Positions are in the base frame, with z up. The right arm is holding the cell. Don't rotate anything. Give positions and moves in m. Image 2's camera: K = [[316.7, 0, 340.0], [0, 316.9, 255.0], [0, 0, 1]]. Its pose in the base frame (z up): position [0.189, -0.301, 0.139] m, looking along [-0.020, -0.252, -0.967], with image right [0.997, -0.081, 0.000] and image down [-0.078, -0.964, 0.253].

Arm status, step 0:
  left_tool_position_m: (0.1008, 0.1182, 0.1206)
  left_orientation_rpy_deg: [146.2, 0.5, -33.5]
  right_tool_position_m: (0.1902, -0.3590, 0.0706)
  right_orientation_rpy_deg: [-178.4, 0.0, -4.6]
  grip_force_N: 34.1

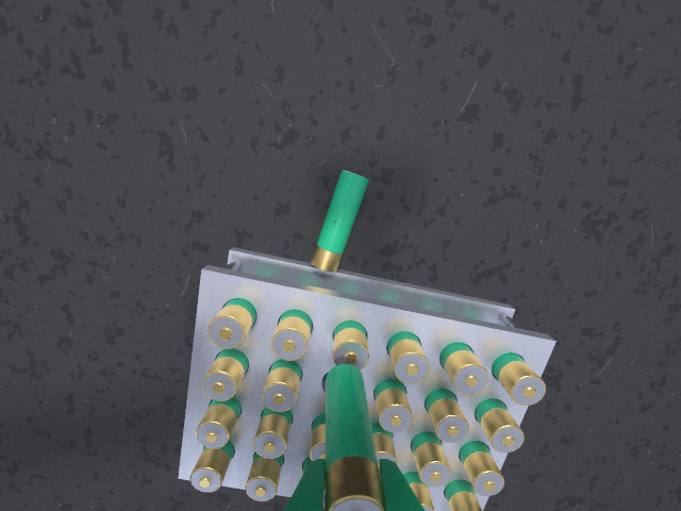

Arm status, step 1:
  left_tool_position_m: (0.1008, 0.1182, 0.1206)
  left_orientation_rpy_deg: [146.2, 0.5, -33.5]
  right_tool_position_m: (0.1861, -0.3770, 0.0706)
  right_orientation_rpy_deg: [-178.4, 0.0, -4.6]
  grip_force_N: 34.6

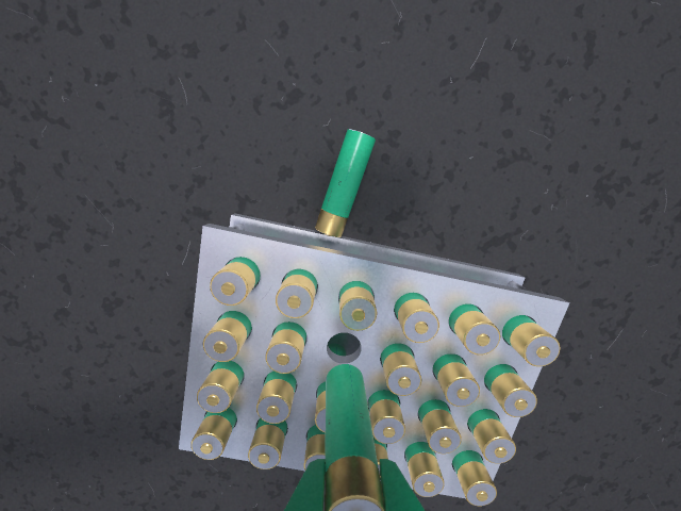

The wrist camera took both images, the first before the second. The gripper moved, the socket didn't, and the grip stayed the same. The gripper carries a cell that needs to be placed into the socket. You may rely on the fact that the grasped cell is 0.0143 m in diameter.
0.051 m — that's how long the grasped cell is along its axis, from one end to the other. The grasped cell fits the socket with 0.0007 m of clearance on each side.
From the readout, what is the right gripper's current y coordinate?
-0.3770 m

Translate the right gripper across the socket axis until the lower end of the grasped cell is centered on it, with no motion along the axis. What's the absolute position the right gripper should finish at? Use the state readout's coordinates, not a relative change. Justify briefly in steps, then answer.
Now at (0.1861, -0.3770, 0.0706)
Move by (0.0000, 0.0002, 0.0000)
x: 0.1861 + 0.0000 = 0.1861
y: -0.3770 + 0.0002 = -0.3768
z: 0.0706 + 0.0000 = 0.0706
=> (0.1861, -0.3768, 0.0706)

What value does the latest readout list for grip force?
34.6 N

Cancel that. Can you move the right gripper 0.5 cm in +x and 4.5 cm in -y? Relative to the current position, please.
(0.0050, -0.0450, 0.0000)

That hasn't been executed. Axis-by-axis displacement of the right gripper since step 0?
(-0.0041, -0.0180, 0.0000)
